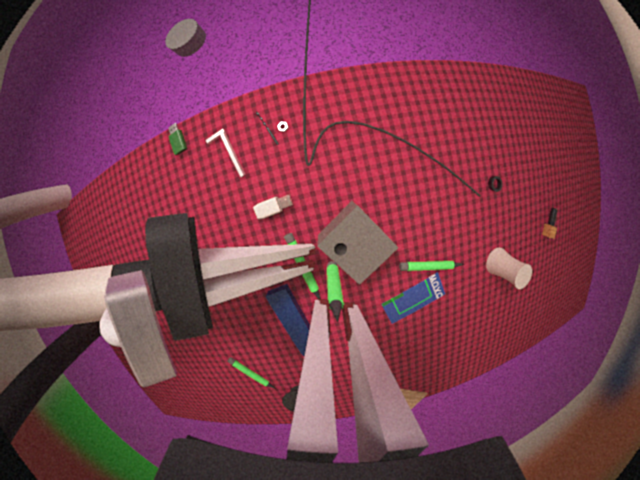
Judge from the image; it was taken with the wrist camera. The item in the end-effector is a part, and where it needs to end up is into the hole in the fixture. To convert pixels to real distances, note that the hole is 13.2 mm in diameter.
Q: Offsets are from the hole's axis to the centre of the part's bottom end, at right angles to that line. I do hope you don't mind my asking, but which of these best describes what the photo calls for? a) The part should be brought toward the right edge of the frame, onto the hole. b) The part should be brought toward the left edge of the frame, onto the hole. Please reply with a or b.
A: a
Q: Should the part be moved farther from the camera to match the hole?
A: No
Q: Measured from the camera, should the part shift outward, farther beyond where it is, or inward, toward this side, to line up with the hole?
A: Inward
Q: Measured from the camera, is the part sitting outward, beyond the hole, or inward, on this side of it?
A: Outward
